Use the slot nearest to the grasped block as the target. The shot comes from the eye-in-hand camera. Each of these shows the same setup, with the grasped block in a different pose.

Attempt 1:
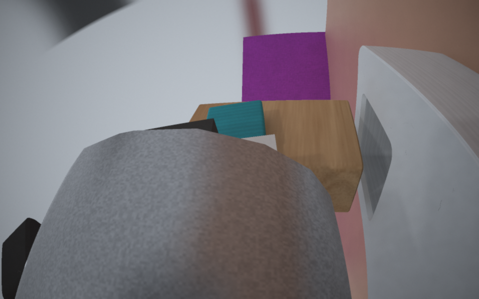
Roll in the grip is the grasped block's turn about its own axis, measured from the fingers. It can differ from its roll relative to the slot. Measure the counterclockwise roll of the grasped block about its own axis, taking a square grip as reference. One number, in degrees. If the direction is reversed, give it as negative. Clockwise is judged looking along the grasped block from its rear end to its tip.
0
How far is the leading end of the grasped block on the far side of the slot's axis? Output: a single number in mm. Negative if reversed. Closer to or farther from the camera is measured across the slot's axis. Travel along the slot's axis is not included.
7.7
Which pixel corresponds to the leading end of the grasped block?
(350, 154)

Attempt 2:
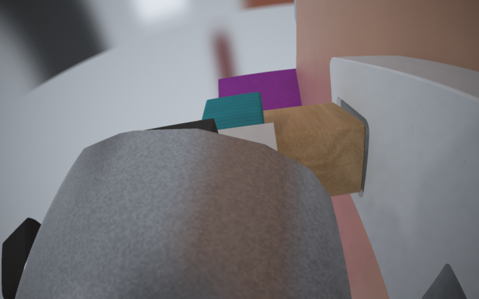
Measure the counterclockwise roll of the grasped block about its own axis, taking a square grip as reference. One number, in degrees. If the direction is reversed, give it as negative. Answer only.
22
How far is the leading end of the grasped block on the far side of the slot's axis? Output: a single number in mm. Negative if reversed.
0.0
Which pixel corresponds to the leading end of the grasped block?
(347, 142)

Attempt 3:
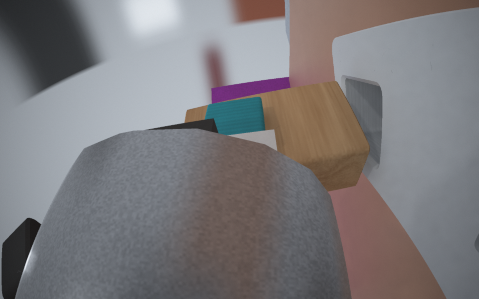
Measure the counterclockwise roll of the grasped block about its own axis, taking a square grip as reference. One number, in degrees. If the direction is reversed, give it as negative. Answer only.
-9
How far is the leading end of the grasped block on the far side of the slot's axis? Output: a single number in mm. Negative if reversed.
1.1
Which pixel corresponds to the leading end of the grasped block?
(348, 132)

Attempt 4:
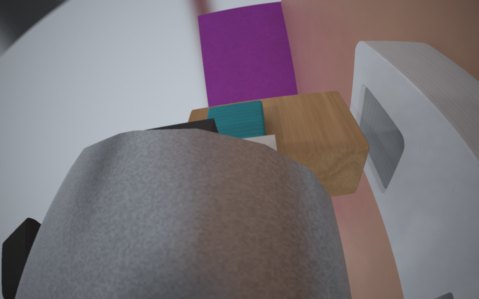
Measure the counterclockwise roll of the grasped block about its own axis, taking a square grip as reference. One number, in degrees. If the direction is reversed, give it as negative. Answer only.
0
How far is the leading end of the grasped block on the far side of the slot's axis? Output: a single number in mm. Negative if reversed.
0.0
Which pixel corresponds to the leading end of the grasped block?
(347, 139)
